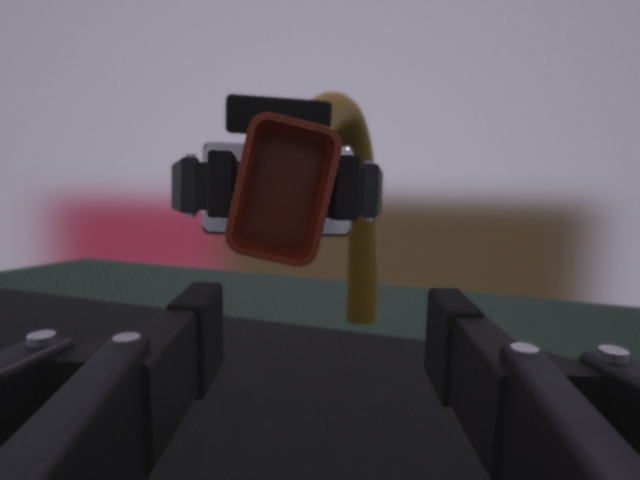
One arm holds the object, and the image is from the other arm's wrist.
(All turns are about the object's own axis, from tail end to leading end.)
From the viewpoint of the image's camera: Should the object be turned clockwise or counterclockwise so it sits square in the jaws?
counterclockwise
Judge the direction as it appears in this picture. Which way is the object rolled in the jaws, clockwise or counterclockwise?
clockwise
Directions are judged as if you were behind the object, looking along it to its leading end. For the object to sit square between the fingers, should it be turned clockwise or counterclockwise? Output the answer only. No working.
clockwise
